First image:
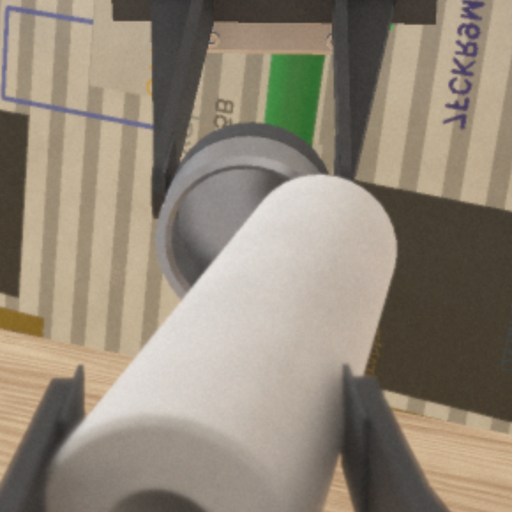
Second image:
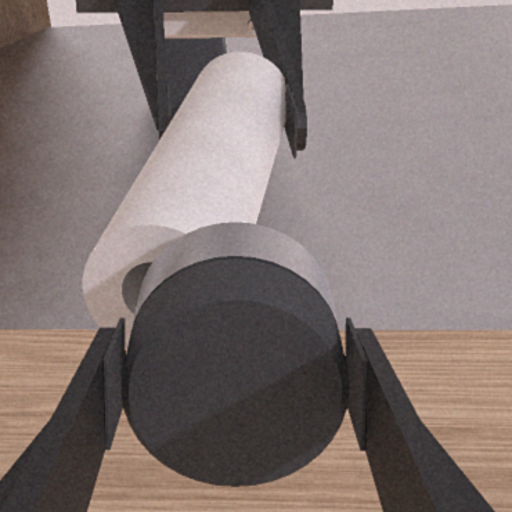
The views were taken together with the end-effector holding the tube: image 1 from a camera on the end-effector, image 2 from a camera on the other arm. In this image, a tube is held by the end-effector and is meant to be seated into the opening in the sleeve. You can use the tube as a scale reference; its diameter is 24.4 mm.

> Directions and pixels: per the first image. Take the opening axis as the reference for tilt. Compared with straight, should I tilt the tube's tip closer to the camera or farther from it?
Closer to the camera.
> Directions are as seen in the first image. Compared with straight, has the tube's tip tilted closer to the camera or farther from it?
Farther from the camera.
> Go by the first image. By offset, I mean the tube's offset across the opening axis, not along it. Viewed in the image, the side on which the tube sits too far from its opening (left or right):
Right
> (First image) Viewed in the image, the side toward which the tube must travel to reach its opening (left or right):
Left
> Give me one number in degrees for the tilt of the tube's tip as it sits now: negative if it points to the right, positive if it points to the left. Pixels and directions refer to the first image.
-8°
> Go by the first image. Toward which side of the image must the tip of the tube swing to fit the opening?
Left
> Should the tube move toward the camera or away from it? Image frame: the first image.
away
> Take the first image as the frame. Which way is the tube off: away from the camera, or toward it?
toward
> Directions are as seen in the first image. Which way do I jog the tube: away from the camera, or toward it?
away
